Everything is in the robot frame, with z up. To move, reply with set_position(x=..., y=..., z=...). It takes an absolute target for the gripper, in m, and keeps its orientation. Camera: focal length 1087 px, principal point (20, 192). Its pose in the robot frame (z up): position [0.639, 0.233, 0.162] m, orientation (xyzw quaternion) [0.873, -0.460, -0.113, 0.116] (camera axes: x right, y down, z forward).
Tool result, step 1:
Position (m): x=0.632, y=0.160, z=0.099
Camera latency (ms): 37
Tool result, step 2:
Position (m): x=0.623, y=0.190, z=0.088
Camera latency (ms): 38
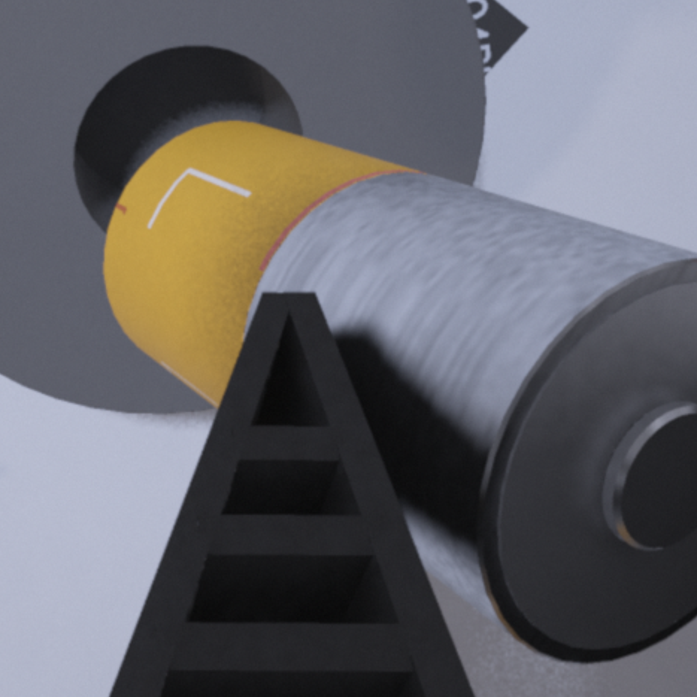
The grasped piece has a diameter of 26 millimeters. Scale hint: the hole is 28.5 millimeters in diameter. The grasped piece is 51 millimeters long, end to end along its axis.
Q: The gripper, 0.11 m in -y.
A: set_position(x=0.623, y=0.080, z=0.088)
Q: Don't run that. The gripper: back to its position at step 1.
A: set_position(x=0.632, y=0.160, z=0.099)
